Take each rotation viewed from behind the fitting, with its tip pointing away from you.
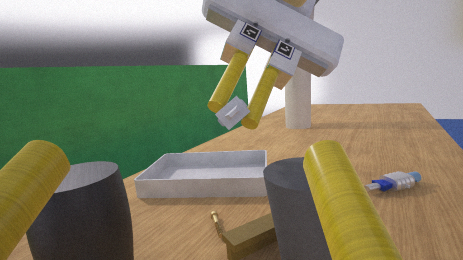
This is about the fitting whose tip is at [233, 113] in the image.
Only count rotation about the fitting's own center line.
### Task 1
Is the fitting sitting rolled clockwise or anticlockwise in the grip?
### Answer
anticlockwise
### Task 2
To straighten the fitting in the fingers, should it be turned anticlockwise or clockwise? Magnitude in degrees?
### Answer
23° clockwise
